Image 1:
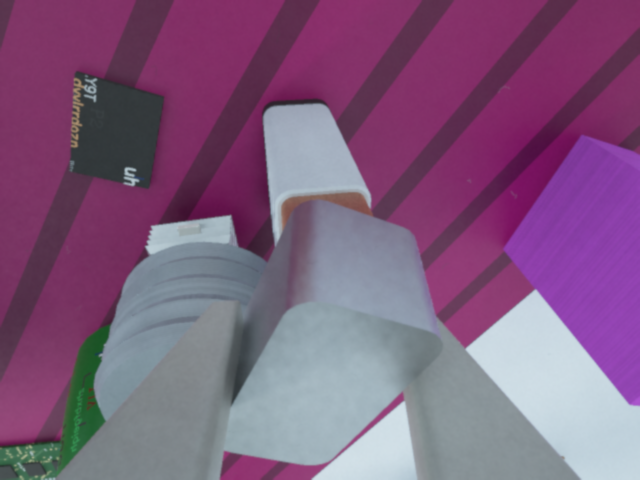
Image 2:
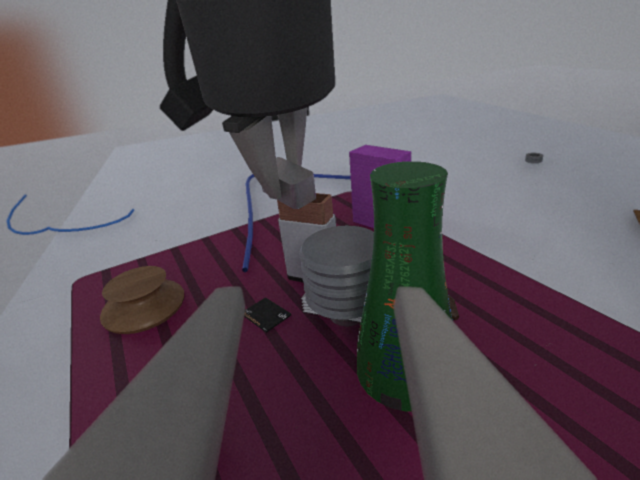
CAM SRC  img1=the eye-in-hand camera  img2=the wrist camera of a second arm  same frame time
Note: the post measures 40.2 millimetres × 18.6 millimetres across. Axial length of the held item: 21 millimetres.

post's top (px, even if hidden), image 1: (336, 318)
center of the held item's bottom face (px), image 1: (313, 298)
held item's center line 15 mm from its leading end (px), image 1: (312, 368)
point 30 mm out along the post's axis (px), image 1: (371, 459)
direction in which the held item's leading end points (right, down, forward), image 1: [0.00, -0.66, 0.75]
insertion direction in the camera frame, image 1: [-0.15, -0.59, 0.79]
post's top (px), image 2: (303, 197)
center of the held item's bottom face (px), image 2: (288, 194)
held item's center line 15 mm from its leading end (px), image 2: (285, 176)
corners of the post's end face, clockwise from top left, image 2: (275, 199), (286, 190), (332, 194), (322, 204)
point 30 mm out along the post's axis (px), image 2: (299, 159)
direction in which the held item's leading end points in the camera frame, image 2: [0.09, 0.78, 0.62]
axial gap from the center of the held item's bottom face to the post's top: 0.38 cm
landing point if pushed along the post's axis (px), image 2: (289, 198)
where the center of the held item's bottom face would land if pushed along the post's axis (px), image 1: (310, 285)

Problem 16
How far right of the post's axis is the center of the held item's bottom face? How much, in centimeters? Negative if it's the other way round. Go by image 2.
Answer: -1.12

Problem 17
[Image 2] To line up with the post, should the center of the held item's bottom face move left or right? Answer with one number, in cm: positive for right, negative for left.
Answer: 1.12

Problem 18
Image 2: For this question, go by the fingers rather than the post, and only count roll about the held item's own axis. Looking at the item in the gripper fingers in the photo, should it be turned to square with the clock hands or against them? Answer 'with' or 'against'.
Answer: against

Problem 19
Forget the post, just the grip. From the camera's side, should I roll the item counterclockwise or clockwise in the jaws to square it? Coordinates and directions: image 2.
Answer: counterclockwise

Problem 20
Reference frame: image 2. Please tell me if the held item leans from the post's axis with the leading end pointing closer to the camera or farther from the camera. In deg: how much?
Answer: 10° farther

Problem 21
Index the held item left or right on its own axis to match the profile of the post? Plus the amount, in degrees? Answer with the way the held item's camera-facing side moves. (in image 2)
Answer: 23° right

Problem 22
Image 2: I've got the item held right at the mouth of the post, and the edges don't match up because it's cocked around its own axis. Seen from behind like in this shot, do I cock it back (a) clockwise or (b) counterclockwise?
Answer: b
